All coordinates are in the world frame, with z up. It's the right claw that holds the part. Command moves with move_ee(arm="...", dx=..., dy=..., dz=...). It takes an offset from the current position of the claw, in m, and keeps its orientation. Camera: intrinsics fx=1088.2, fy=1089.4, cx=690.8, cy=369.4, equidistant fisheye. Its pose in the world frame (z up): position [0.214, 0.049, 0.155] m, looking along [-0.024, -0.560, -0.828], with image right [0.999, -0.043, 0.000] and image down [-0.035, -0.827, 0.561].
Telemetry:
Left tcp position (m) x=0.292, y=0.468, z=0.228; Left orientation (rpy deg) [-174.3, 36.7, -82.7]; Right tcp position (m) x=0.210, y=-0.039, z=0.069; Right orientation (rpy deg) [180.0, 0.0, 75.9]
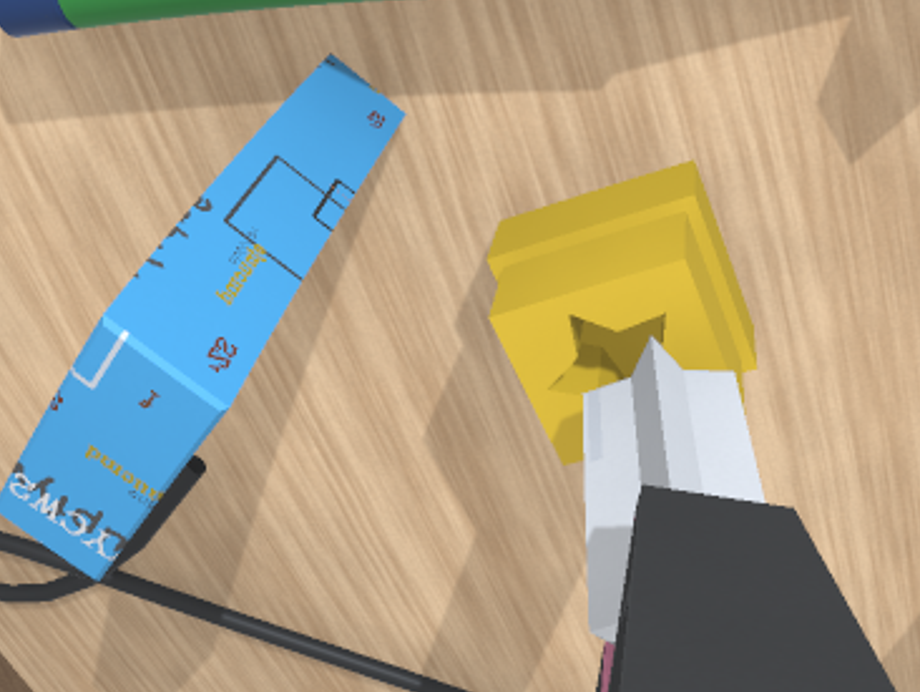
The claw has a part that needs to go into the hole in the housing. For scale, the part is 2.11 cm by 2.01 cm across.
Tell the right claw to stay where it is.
move_ee(arm="right", dx=0.000, dy=0.000, dz=0.000)

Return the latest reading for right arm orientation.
[180.0, 0.0, 75.9]

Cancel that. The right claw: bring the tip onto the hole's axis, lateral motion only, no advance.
move_ee(arm="right", dx=-0.006, dy=0.003, dz=0.000)
